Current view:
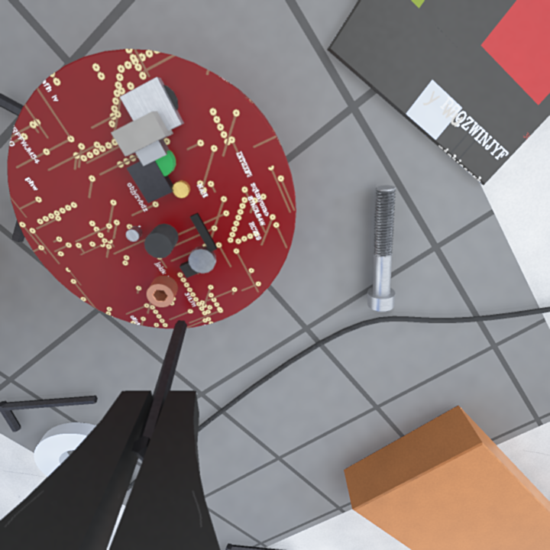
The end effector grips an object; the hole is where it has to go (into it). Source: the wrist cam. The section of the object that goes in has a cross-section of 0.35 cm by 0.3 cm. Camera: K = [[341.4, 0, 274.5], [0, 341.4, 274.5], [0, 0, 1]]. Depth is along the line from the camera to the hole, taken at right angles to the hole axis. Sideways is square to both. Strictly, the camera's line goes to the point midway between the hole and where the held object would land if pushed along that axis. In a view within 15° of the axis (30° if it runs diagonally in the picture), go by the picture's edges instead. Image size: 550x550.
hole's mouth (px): [160, 295]
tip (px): [181, 324]
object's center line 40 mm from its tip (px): [144, 453]
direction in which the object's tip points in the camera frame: [-0.07, -0.46, 0.88]
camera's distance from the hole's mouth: 9.9 cm
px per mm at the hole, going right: 3.8
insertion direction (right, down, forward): [-0.03, -0.45, 0.89]
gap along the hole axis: 0.2 mm
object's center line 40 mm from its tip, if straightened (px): [133, 452]
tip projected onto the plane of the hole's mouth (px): [181, 323]
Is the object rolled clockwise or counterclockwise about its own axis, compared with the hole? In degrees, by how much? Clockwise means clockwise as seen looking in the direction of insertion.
clockwise, 3°
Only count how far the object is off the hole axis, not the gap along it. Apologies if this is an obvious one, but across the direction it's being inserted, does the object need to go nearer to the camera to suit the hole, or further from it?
nearer
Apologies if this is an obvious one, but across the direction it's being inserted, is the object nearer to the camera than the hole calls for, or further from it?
further
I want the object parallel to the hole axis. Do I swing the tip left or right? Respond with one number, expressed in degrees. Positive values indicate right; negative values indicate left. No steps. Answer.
3
